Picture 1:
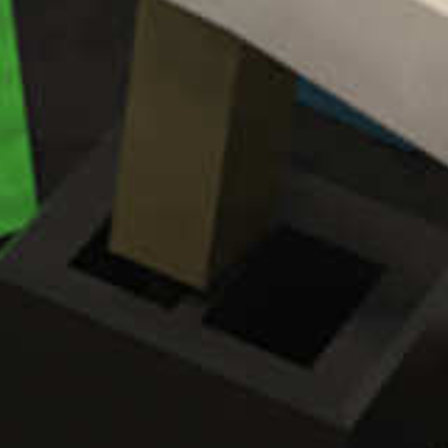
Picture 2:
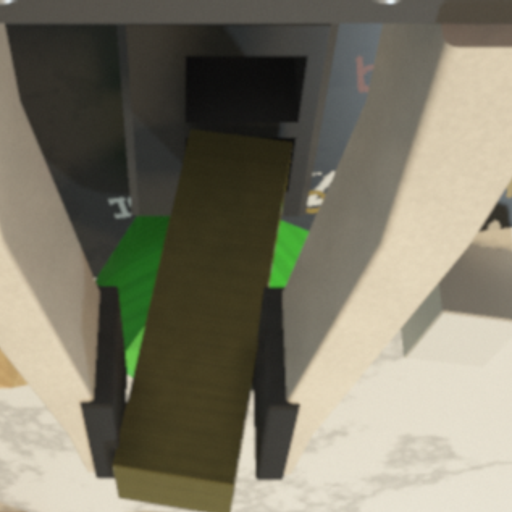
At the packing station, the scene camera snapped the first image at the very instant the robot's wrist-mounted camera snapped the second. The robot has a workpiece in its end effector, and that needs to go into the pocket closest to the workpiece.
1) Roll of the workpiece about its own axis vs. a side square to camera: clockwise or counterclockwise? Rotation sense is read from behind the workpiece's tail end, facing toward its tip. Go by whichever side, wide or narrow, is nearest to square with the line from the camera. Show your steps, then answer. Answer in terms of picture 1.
Across its tip, its midline runs from (147,215) to (240,254)
Square to the camera, that would run from (140,227) to (246,242)
So it's rolled about 24° clockwise
So: Clockwise

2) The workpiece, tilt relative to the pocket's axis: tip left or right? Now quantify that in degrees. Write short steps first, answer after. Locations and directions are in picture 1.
Tip at (193,234)
30 mm back along its center line: (218,61)
If it were straight, that would be at (200,79)
The difference has a component of 17.0 px right
At about 7.25 px/mm, that's 17.0 / 7.25 = 2.3 mm
Its tail end leans asin(2.3 / 30) = 4° that way, so its tip points left
So: Left, 4°

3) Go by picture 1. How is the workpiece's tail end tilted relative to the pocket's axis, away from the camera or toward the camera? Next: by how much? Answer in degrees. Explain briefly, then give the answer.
If it were straight, the workpiece would be seen about 46° from end-on
It's seen about 54° from end-on
Its tail end leans 54 - 46 = 8° away from the camera, so its tip points toward the camera
So: Away, 8°

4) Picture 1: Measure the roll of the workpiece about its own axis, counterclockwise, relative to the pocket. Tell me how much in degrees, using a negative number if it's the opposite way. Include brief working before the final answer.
Across its tip, its midline runs from (147,215) to (240,254)
Matched to the pocket, that would run from (147,215) to (240,254)
So it's rolled about 0°
So: 0

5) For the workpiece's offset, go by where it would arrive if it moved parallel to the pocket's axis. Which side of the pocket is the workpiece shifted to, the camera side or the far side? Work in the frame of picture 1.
The camera side, 2.5 mm.

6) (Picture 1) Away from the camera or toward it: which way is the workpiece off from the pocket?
toward

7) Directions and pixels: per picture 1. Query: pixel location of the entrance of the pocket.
(160,238)

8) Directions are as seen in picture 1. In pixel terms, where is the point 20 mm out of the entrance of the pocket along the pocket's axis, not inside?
(164,137)

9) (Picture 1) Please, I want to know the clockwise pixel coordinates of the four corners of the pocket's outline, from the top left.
(150,168), (254,211), (172,311), (65,265)

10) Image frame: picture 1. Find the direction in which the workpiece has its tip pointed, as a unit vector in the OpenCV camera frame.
[-0.05, 0.79, 0.61]

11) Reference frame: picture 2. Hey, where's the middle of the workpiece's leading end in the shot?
(239,160)

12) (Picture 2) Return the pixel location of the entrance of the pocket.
(238,165)

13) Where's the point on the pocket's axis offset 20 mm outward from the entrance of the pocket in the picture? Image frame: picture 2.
(239,236)

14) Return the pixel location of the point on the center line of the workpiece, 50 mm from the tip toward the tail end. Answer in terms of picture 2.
(201,353)

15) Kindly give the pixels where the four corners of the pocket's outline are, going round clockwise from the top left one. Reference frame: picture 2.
(184,136), (296,137), (288,192), (184,191)

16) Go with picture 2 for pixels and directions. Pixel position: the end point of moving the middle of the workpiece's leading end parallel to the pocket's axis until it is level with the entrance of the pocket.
(239,149)

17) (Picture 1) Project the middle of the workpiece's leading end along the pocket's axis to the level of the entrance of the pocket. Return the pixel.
(192,251)
